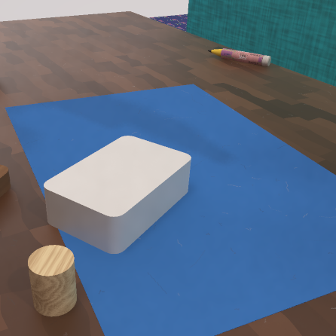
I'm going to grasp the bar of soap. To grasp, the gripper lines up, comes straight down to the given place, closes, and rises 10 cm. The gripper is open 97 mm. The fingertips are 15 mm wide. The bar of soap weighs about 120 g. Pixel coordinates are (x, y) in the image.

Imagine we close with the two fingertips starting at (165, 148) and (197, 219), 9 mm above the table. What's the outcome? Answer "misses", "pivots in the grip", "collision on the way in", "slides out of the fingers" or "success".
slides out of the fingers
